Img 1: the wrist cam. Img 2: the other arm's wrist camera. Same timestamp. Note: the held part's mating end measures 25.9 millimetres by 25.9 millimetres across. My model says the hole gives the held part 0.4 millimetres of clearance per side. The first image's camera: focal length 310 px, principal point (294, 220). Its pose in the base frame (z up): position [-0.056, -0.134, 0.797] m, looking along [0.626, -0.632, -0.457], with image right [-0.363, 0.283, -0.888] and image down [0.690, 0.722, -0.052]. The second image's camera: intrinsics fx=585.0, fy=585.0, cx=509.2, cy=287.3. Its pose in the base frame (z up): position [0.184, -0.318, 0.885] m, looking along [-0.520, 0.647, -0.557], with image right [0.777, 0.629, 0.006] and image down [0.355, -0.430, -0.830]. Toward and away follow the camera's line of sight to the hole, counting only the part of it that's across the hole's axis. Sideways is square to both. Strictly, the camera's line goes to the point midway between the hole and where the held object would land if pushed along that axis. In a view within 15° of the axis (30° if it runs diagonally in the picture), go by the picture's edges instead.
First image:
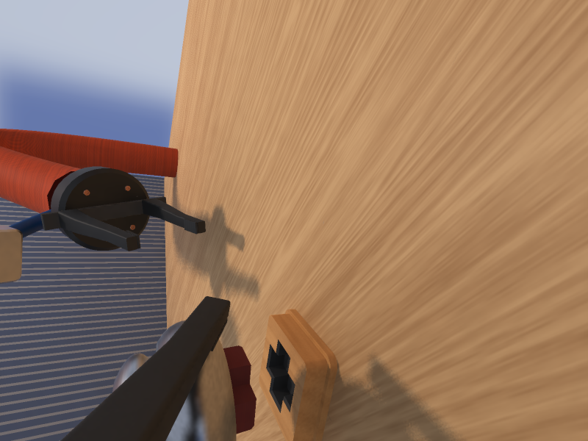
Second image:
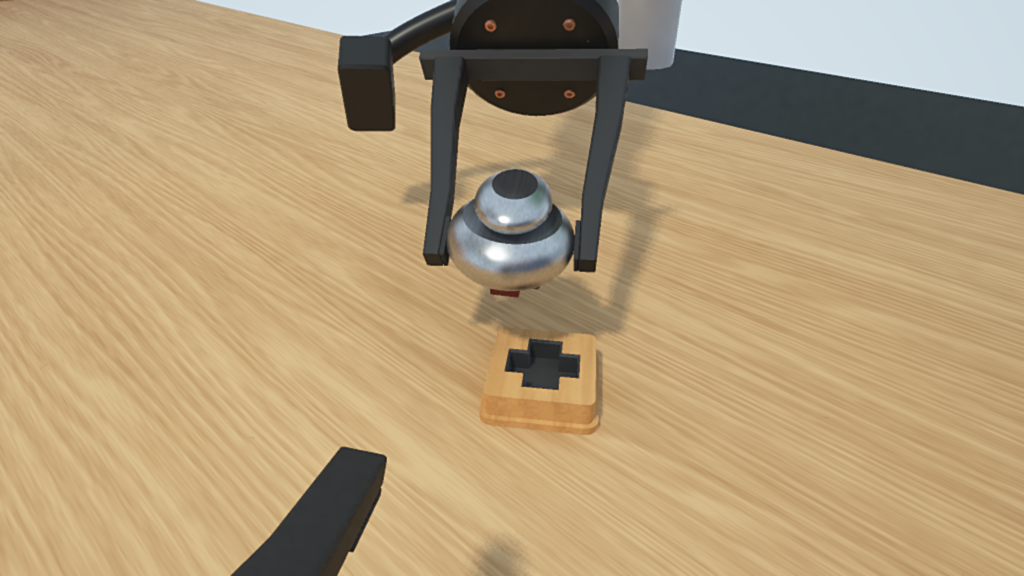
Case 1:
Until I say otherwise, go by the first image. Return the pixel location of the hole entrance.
(279, 375)
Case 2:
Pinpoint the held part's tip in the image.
(244, 385)
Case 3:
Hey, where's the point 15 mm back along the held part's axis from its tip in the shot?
(201, 396)
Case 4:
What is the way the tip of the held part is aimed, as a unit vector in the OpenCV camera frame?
[0.90, 0.00, 0.45]
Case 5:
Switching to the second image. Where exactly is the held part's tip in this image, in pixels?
(508, 278)
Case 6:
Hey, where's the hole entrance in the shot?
(543, 363)
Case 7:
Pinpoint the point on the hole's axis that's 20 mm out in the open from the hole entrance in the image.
(545, 322)
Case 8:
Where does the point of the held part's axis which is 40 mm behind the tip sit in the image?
(514, 185)
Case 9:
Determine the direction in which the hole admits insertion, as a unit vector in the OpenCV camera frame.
[-0.01, 0.83, 0.56]
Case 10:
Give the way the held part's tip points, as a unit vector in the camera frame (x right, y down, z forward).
[-0.06, 0.82, 0.56]
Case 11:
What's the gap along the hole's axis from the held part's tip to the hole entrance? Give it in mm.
25.0 mm
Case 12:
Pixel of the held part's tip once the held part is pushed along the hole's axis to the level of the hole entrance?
(507, 328)
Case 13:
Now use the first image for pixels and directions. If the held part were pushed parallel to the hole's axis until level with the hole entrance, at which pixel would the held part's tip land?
(305, 373)
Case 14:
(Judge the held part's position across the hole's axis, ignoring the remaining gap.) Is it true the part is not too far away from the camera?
Yes
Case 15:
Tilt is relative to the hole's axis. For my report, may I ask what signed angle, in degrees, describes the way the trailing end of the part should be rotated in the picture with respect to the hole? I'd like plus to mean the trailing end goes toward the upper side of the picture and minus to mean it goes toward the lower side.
+2°
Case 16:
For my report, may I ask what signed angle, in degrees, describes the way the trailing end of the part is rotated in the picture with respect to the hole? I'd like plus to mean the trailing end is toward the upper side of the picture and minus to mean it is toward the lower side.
-2°
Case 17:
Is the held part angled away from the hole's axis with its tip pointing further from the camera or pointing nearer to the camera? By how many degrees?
nearer, 2°
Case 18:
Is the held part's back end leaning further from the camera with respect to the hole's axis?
yes
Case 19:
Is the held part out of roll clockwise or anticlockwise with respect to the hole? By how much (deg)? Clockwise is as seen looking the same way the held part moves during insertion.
anticlockwise, 1°
